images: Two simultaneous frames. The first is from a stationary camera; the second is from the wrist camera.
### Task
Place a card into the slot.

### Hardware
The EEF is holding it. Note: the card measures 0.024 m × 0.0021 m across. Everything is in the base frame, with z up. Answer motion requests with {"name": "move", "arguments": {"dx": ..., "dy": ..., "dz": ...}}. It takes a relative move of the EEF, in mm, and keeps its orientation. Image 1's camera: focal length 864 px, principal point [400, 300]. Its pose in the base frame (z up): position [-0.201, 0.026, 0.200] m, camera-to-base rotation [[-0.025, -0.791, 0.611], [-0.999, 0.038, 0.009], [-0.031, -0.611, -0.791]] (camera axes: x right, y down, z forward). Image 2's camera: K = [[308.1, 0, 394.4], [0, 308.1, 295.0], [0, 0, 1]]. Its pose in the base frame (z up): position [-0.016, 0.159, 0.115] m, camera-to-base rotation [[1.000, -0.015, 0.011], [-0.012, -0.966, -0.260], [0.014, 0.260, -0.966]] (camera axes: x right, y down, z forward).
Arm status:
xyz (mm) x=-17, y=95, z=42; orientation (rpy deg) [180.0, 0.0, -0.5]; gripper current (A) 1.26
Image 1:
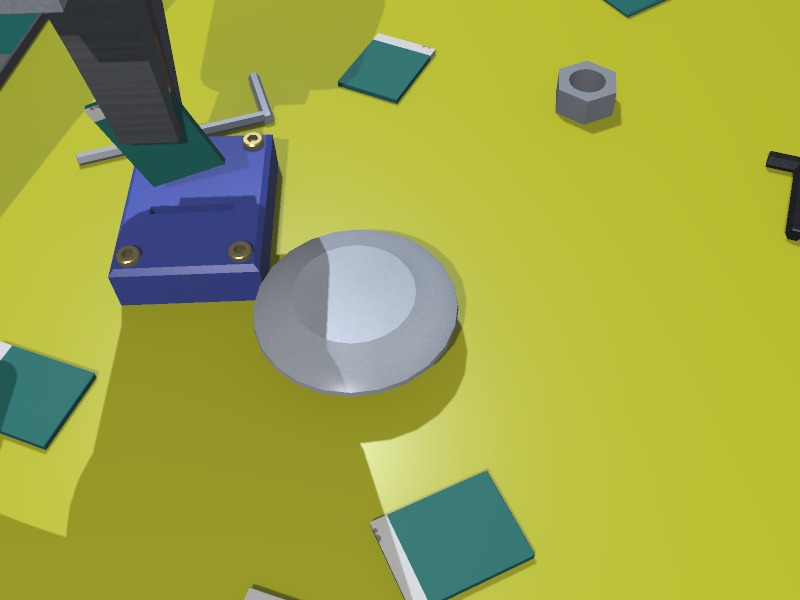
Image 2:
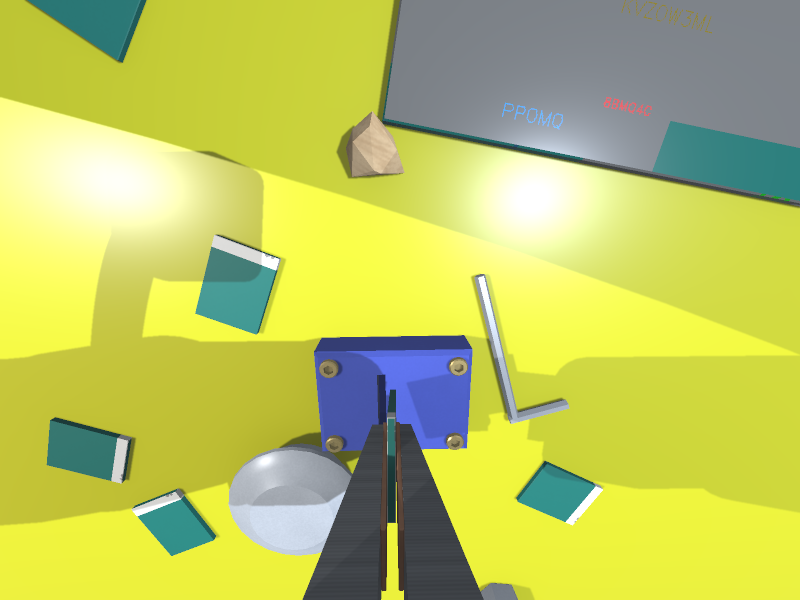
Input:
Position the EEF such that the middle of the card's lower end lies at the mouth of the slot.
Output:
{"name": "move", "arguments": {"dx": -4, "dy": 1, "dz": -10}}
